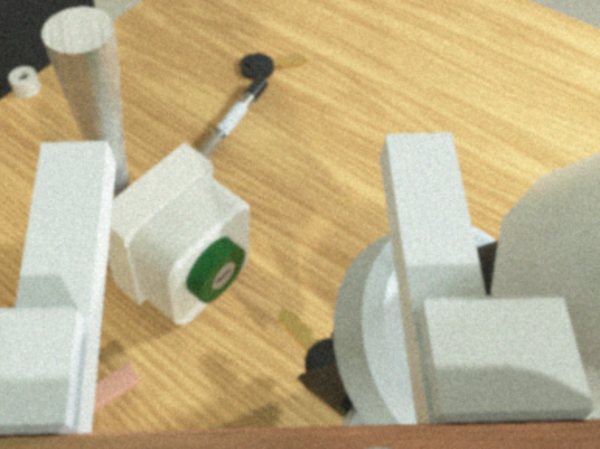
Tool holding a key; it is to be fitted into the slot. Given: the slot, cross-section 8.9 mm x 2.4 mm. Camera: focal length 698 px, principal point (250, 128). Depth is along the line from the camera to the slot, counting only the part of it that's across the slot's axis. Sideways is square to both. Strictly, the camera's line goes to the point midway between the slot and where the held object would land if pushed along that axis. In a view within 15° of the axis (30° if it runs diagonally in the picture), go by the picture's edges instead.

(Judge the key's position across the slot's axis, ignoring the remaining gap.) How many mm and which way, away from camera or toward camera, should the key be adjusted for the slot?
17.2 mm toward the camera.
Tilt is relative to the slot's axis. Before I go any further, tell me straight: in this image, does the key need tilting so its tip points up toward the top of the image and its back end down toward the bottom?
No
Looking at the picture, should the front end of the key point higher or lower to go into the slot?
lower
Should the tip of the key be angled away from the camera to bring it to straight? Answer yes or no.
no
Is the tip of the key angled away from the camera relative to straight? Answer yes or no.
yes
